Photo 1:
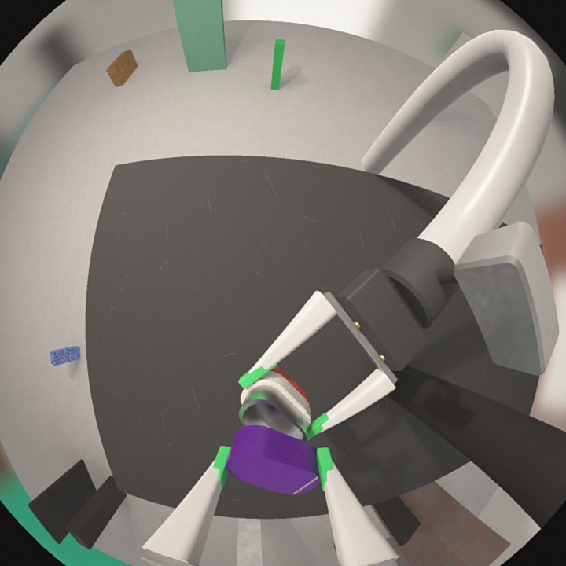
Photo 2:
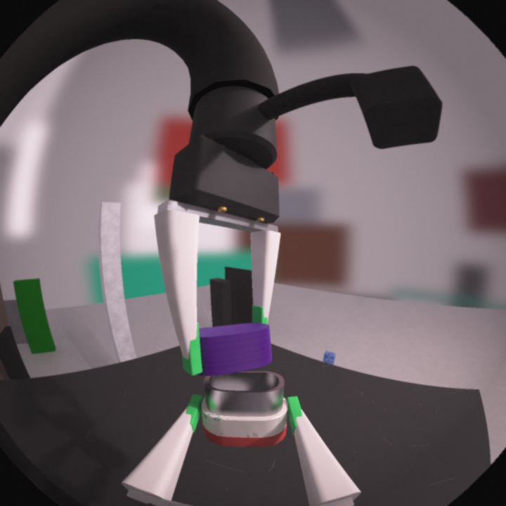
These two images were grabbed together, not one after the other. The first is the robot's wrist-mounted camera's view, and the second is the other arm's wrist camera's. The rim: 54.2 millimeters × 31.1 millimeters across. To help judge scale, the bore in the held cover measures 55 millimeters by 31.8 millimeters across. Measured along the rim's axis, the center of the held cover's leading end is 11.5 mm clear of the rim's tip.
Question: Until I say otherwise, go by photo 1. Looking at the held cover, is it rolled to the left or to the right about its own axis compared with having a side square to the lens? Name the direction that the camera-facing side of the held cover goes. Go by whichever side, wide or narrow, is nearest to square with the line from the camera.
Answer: right
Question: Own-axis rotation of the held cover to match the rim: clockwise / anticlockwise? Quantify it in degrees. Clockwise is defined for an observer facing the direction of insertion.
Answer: 20° clockwise
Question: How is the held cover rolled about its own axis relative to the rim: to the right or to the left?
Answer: left
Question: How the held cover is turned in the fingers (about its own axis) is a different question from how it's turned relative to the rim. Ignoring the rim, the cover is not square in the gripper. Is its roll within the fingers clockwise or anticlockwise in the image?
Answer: Clockwise
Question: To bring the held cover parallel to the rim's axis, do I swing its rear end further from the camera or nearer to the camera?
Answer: nearer
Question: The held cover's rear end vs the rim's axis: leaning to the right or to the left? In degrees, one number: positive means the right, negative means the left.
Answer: +2
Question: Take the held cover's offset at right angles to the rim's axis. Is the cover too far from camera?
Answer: Yes
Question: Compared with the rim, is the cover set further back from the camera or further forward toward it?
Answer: Further back
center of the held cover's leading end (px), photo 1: (275, 448)
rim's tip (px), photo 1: (273, 428)
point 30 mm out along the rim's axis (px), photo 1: (267, 458)
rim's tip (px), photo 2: (243, 380)
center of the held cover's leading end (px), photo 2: (230, 363)
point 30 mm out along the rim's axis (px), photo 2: (243, 340)
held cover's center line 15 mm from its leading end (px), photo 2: (228, 343)
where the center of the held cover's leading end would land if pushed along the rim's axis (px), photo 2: (231, 377)
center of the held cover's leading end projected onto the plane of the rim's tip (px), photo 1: (277, 437)
